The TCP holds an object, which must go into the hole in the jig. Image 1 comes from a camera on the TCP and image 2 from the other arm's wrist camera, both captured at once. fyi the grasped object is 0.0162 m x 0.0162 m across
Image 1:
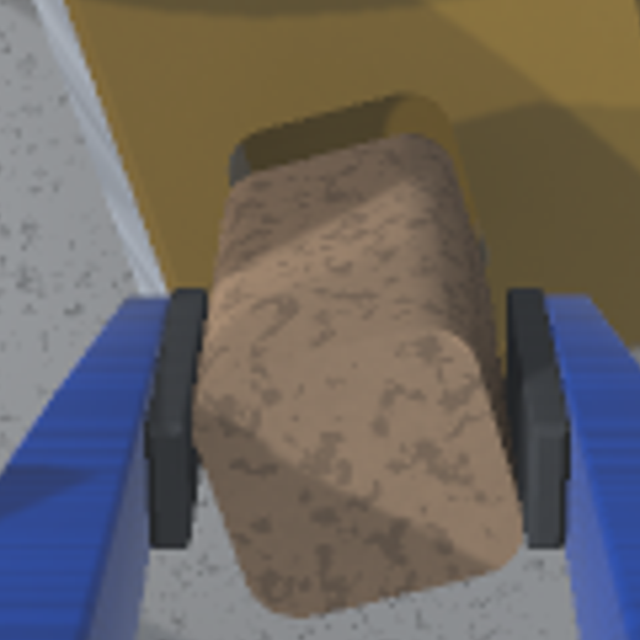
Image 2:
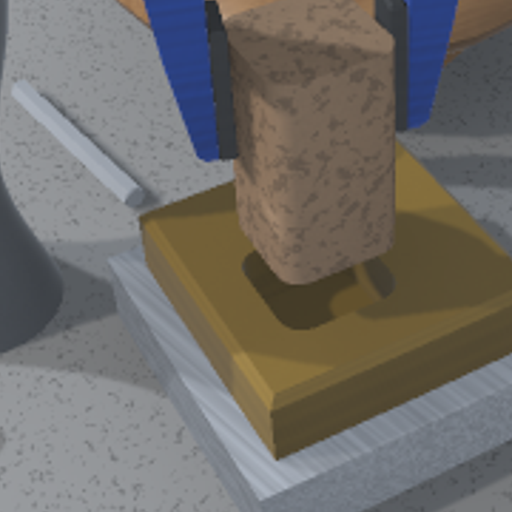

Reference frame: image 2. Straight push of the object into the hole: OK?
Yes. It's lined up and straight, so push it straight in.

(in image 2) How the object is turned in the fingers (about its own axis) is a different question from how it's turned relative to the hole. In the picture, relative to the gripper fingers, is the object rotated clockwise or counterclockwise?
It's rotated counterclockwise.

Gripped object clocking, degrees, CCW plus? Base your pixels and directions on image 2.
+16°
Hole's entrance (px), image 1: [358, 215]
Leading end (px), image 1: [359, 258]
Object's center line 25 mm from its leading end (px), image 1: [359, 436]
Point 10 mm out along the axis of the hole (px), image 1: [357, 272]
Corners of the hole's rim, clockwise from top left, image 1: [215, 141], [439, 82], [497, 287], [282, 341]
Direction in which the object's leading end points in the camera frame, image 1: [0.00, -0.38, 0.92]
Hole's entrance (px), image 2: [318, 273]
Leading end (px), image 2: [316, 229]
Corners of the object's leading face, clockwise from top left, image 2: [230, 215], [340, 173], [404, 245], [288, 291]
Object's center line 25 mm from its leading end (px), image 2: [308, 68]
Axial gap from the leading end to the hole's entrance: 8 mm
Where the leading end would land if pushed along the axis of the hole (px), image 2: [318, 273]
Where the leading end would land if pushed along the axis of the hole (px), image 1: [360, 215]
